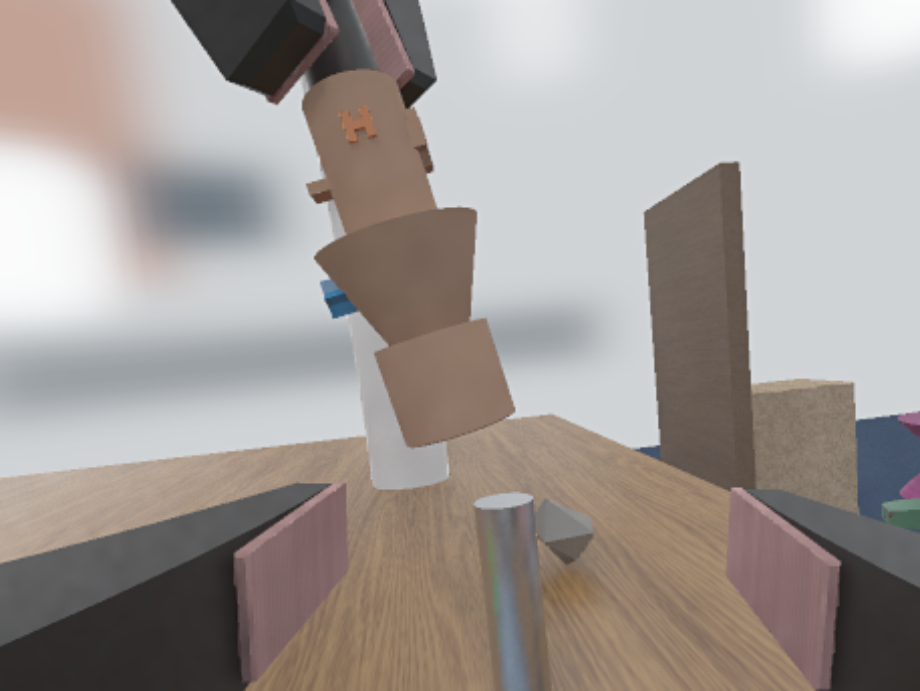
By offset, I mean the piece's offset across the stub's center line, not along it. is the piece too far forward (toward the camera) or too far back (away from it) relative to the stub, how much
too far back, 4.9 mm
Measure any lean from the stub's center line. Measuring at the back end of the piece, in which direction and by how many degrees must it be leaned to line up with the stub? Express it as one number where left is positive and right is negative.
-12°
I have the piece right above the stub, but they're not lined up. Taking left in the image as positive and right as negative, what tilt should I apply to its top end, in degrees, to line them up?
-12°
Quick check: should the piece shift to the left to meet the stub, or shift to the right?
It should shift to the right.
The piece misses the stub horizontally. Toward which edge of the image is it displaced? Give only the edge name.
left
